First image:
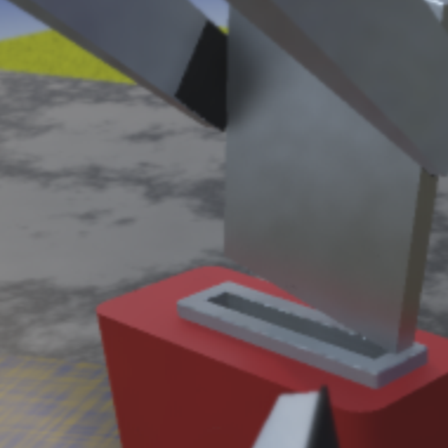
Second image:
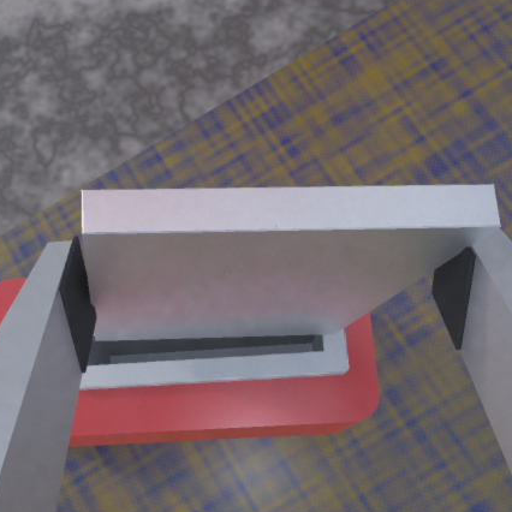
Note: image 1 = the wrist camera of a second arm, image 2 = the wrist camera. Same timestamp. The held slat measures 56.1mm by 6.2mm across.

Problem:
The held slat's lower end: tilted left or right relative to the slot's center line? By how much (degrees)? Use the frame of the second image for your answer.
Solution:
Left, 11 deg
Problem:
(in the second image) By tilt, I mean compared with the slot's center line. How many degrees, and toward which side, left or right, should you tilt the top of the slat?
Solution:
11 degrees, left
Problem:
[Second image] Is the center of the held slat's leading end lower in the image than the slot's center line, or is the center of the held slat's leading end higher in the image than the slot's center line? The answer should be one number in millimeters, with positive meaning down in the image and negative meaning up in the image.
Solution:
-3
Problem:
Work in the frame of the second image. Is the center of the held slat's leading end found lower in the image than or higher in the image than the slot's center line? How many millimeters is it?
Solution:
Higher, 3 mm
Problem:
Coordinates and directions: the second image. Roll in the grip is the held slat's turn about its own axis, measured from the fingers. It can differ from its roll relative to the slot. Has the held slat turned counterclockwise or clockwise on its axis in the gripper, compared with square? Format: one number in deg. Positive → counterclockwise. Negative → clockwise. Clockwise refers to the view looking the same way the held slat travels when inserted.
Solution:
0
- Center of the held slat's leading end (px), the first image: (314, 299)
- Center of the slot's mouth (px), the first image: (295, 322)
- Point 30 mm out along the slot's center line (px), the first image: (284, 196)
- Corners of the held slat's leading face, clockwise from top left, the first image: (223, 256), (242, 249), (413, 346), (395, 355)
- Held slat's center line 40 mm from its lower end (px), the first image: (327, 132)
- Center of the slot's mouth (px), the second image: (201, 343)
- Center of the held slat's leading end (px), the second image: (215, 324)
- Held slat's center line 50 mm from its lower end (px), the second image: (258, 261)
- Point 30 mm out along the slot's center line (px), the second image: (190, 316)
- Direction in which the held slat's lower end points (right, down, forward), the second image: [-0.06, 0.24, 0.97]
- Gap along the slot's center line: 6 mm
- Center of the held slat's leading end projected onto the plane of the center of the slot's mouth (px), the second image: (217, 329)
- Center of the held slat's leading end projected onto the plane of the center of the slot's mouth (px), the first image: (316, 322)
